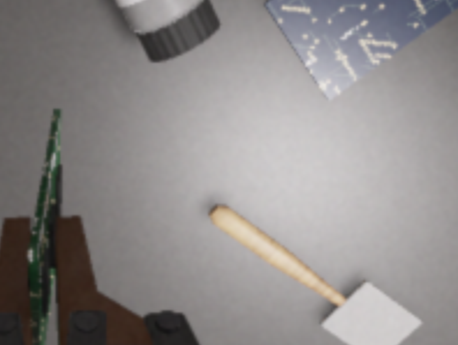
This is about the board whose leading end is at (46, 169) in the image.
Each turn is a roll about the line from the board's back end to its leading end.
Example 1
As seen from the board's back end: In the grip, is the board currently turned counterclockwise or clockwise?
counterclockwise
